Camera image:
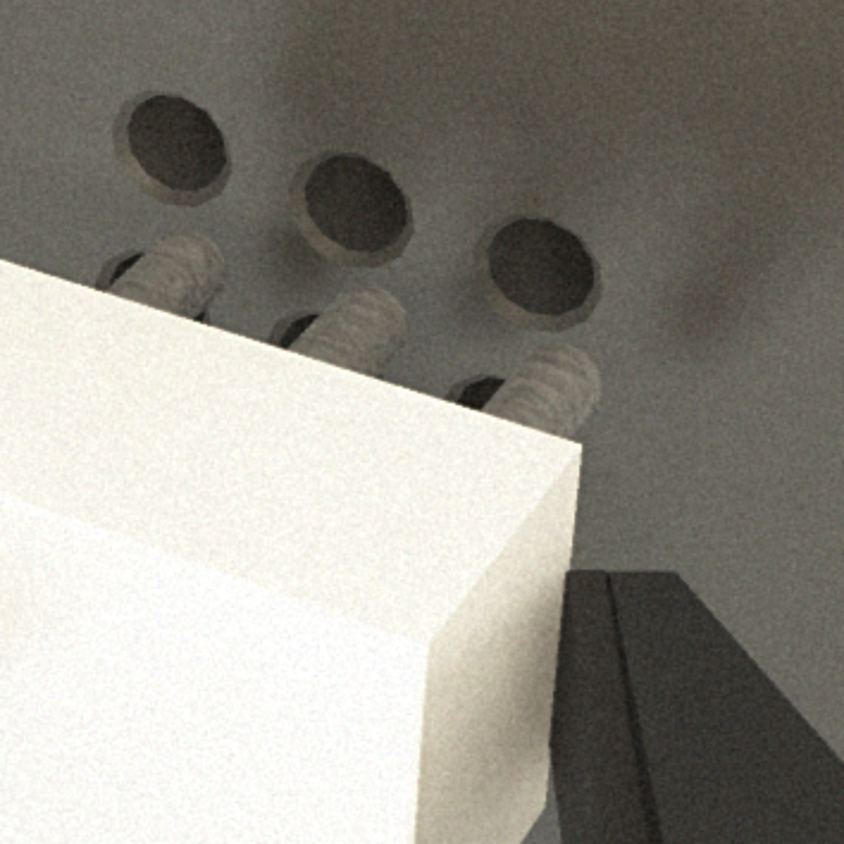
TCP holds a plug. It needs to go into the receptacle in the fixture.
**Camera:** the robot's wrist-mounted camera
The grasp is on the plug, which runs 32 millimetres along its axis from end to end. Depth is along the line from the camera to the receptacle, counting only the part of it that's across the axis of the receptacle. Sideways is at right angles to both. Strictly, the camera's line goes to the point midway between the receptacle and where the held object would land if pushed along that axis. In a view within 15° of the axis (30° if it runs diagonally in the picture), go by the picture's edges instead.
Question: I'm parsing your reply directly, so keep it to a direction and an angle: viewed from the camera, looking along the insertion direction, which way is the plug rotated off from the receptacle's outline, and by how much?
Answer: counterclockwise 7°

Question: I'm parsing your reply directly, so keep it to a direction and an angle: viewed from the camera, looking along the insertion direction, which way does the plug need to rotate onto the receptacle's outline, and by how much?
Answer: clockwise 7°

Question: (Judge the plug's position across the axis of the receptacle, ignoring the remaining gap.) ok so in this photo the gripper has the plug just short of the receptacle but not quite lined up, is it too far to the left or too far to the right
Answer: too far to the right

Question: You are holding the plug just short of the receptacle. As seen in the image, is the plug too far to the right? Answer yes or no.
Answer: Yes

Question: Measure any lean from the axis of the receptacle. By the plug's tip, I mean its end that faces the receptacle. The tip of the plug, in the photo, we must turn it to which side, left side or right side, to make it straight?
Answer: left

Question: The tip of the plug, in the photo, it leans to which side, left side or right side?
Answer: right
